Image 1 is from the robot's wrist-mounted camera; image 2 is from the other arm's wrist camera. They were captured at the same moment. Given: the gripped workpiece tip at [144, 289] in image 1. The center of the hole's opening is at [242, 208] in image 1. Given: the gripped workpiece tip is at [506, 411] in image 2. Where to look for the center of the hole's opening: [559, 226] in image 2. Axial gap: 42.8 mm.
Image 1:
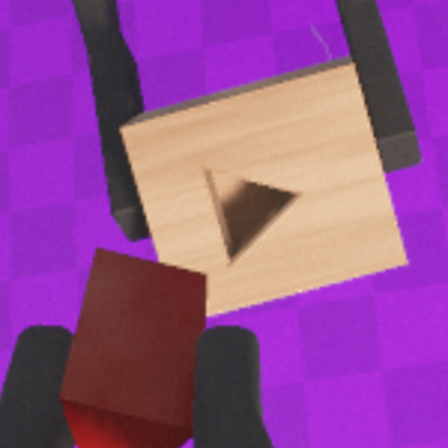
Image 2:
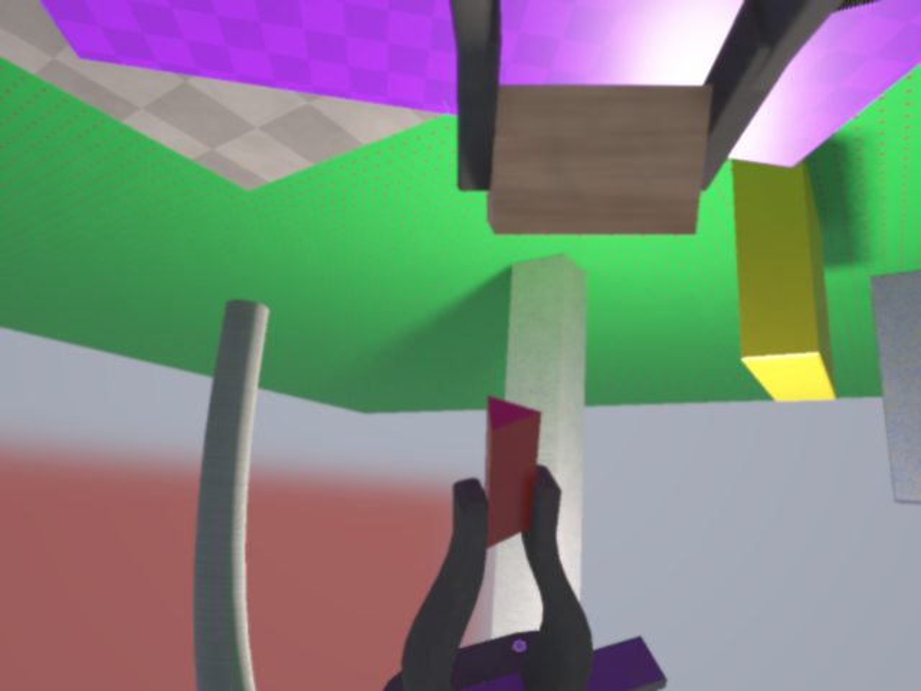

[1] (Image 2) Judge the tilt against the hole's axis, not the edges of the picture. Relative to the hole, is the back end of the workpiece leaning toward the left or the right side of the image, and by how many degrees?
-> Toward the left side, 2 degrees

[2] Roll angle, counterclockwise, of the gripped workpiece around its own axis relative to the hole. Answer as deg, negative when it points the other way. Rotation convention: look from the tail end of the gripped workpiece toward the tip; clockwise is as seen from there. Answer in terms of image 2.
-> -1

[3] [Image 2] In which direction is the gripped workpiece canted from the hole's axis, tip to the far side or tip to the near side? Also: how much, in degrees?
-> 13 deg to the near side

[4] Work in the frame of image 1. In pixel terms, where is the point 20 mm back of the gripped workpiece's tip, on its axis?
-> [132, 365]

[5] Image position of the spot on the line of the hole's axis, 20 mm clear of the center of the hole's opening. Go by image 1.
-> [234, 231]

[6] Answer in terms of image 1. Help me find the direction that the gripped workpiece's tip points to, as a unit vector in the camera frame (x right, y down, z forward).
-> [0.01, -0.35, 0.94]

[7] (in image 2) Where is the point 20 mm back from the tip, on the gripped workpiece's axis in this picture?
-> [503, 476]

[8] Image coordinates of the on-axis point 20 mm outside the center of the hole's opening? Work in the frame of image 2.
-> [555, 318]

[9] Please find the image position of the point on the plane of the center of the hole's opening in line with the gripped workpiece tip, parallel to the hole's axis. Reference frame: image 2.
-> [510, 226]

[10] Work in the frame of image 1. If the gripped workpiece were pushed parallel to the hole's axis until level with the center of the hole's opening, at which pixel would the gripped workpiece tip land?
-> [180, 230]
